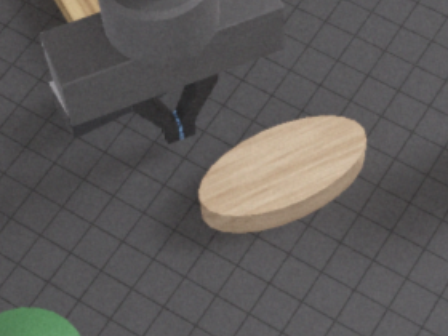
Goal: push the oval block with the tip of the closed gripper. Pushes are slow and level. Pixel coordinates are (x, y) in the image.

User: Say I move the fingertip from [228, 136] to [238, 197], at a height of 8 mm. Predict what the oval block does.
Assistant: It slides, and turns counterclockwise by about 30° (seen from above).
